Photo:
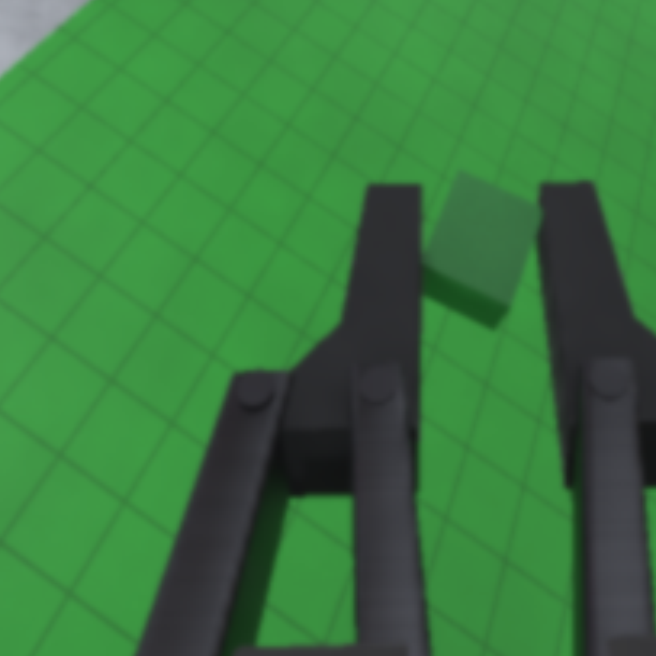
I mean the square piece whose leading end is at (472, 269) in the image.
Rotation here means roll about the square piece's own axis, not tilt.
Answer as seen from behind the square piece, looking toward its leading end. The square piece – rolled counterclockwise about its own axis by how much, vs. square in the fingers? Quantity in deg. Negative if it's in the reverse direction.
-24.0
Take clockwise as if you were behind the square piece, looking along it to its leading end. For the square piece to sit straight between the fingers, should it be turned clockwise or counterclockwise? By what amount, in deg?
Counterclockwise, 24.0°
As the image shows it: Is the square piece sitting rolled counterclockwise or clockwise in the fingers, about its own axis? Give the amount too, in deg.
Clockwise, 24.0°
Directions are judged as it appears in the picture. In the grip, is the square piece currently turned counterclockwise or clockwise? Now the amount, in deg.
Clockwise, 24.0°
